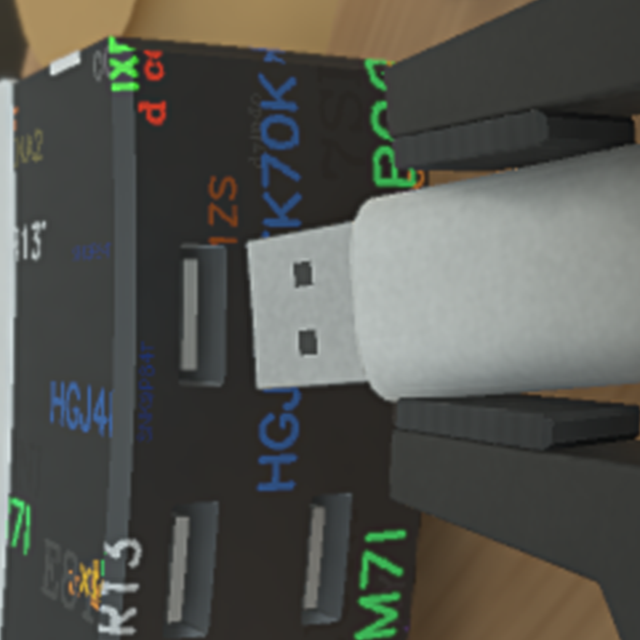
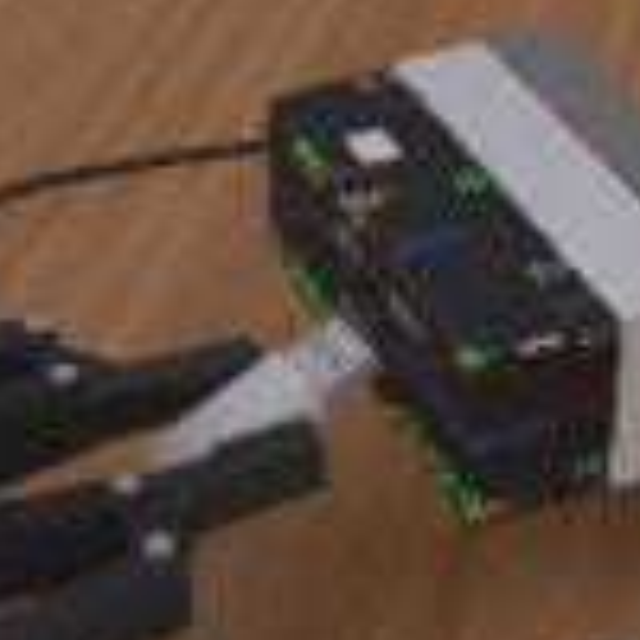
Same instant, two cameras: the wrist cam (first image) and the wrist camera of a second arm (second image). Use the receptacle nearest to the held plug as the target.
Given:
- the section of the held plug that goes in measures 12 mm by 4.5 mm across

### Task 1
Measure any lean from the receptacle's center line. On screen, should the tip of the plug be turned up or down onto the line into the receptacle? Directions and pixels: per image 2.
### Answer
down
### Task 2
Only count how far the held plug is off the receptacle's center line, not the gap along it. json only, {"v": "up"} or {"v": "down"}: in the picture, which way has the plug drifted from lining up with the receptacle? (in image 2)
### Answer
{"v": "down"}
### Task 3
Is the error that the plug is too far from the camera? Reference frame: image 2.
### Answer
Yes
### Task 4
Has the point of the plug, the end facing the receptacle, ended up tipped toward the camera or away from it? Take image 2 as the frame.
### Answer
Toward the camera
